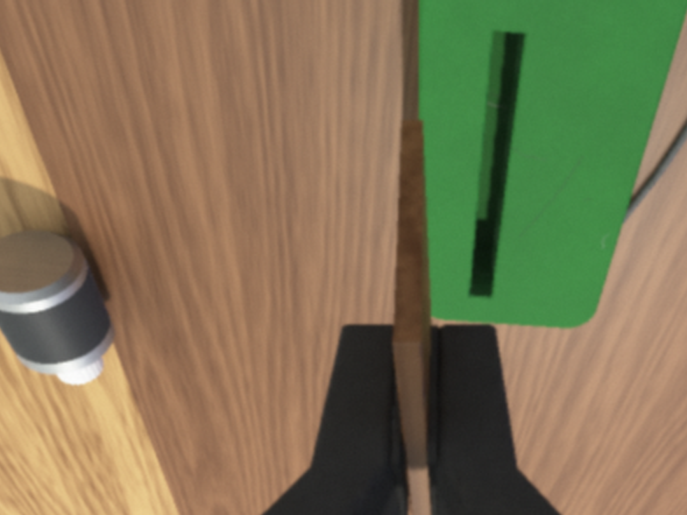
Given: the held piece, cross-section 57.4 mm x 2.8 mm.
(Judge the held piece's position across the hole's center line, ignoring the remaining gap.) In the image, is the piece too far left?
Yes
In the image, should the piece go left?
No
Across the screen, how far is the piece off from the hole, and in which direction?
11 mm to the left
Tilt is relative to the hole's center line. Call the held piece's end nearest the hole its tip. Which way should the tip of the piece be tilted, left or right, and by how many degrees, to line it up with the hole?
Right, 3.8 degrees
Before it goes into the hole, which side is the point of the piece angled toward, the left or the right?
It's angled toward the left.
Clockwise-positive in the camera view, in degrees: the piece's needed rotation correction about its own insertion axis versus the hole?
3.0°
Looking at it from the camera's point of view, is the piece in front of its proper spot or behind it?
front
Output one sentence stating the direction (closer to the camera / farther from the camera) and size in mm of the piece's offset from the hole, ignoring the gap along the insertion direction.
The piece is 6 mm closer to the camera.
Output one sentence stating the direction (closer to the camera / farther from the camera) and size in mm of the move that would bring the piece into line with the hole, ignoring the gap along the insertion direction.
Move it 6 mm farther from the camera.
